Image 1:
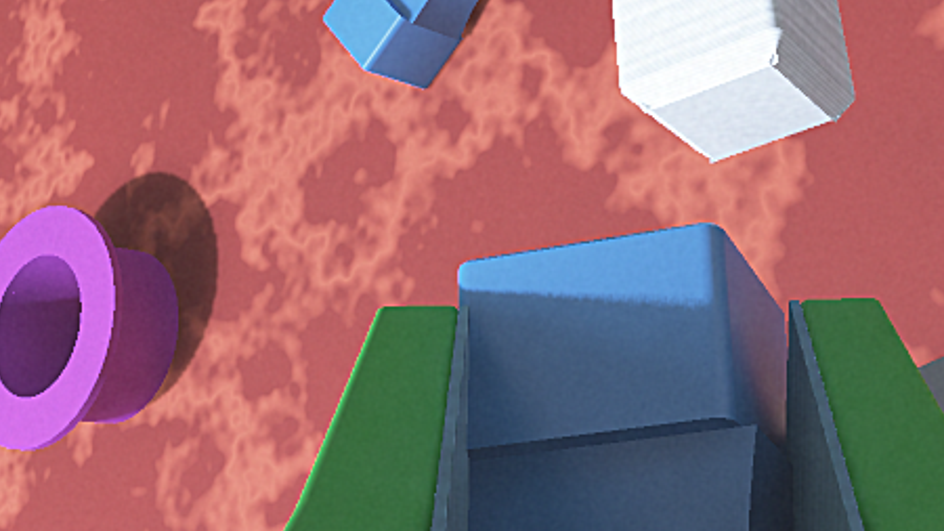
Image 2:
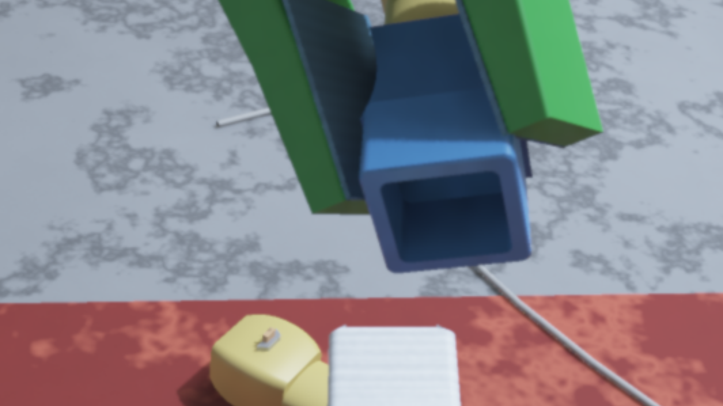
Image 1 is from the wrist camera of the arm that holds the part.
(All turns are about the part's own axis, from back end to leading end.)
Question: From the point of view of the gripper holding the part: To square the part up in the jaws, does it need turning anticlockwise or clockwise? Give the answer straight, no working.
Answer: Clockwise

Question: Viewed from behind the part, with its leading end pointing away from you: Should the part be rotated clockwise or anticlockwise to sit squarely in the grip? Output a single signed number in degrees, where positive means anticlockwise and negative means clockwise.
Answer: -20

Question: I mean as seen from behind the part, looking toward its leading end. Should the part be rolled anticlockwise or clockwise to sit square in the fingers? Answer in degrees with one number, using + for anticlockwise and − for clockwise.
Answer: -20

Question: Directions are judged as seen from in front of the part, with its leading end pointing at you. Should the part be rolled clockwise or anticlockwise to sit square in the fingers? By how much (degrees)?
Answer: 20 degrees anticlockwise
